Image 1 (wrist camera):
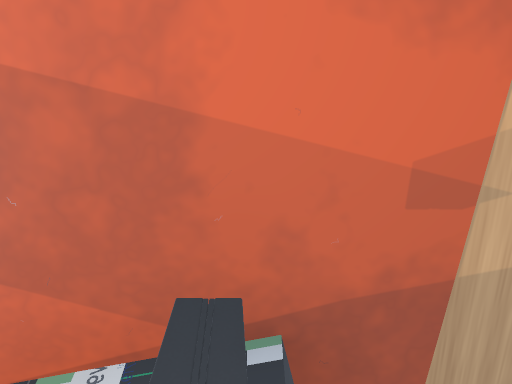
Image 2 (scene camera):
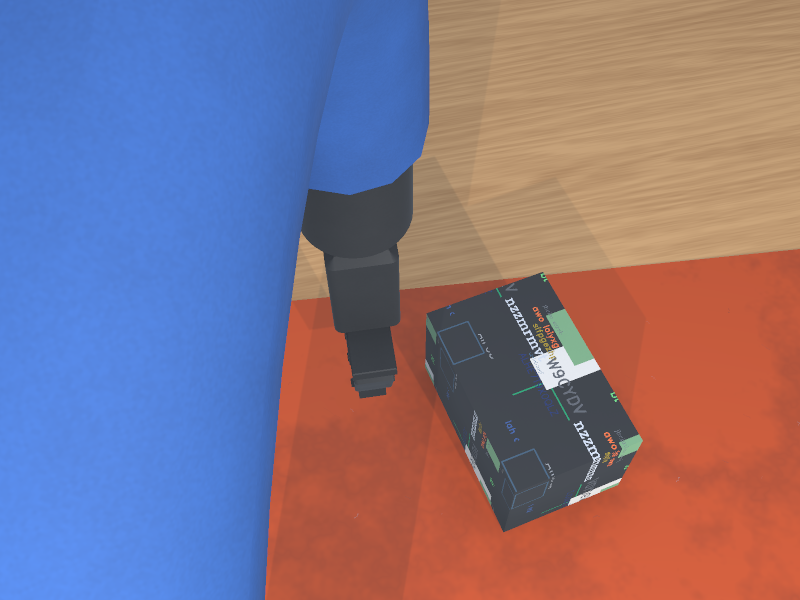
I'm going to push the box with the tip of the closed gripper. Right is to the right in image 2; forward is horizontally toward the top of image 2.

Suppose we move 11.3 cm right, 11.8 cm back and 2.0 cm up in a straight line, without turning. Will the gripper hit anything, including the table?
Yes.
